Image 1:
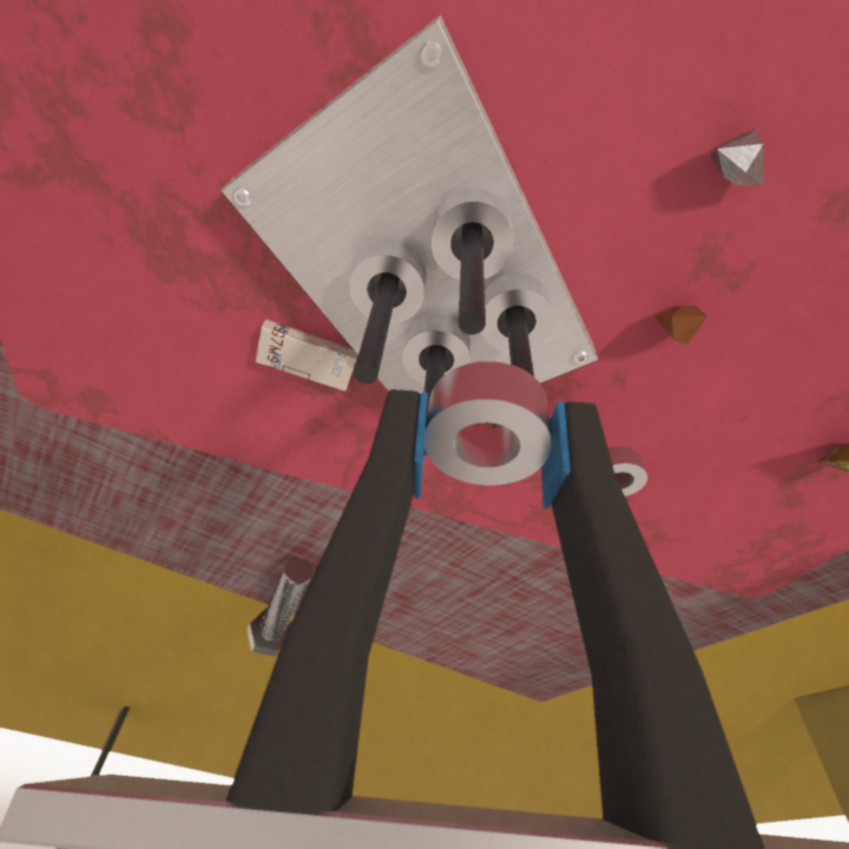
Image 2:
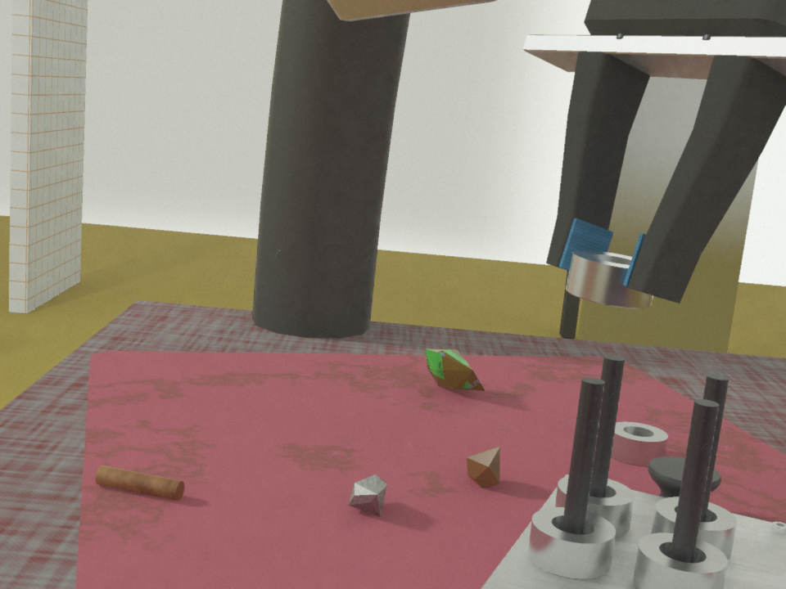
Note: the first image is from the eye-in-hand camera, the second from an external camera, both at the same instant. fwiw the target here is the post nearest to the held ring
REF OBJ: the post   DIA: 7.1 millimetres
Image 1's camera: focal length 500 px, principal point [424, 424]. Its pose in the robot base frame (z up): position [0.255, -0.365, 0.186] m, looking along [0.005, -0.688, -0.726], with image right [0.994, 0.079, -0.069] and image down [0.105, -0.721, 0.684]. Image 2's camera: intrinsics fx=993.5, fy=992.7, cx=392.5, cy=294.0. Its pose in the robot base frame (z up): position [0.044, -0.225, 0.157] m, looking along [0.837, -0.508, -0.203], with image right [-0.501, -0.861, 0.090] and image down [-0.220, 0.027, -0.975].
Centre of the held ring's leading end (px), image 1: [487, 406]
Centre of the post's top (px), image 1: [472, 323]
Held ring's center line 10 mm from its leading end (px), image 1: [486, 438]
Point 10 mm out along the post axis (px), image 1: [472, 345]
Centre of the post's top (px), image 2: [593, 380]
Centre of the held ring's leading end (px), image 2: [608, 297]
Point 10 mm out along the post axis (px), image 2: [597, 349]
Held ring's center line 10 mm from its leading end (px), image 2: [614, 266]
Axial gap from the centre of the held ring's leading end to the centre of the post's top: 25.3 mm
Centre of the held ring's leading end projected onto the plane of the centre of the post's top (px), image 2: [597, 375]
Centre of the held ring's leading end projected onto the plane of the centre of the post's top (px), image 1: [485, 343]
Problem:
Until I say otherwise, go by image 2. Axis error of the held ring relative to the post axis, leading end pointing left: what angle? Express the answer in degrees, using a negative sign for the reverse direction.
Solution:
4
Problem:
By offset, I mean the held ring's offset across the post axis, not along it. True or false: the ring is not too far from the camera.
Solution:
False
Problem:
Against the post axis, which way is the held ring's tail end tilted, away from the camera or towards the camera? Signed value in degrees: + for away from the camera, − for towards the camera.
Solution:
0
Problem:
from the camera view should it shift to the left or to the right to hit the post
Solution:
to the left
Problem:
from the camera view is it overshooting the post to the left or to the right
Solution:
to the right
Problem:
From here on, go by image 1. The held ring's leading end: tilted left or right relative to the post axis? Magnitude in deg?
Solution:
Right, 3°
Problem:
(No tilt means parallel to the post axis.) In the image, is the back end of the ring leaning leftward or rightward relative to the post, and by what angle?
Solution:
Leftward, 3°
